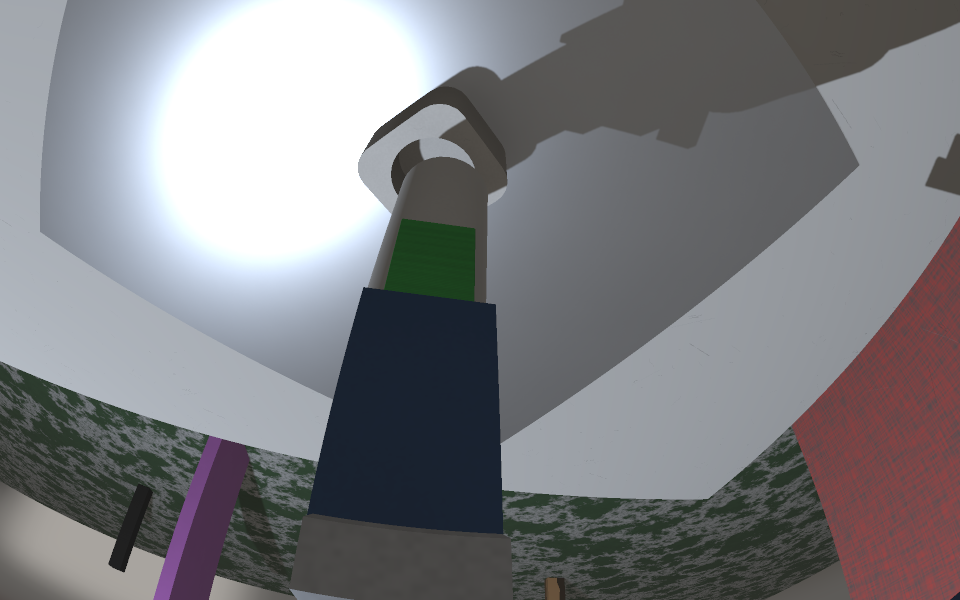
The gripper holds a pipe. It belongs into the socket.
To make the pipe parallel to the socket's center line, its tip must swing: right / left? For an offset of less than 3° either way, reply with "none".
none

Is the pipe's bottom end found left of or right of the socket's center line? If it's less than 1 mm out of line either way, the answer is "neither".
Right

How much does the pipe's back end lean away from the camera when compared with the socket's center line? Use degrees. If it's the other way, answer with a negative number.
0.0

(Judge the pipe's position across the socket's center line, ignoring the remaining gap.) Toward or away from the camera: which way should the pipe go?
Away from the camera

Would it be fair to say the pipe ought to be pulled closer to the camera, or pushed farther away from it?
pushed

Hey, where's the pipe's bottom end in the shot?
(444, 196)

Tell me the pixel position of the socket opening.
(433, 177)

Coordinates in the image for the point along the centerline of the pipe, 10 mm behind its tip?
(441, 211)

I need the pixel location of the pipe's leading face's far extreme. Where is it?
(436, 232)

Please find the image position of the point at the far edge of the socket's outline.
(425, 212)

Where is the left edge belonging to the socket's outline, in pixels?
(391, 169)

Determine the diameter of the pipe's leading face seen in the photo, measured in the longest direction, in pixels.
87

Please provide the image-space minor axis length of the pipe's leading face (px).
76

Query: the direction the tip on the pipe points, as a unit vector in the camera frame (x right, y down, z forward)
[0.02, -0.66, 0.76]

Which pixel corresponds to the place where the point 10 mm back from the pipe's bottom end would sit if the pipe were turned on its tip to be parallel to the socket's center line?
(441, 211)
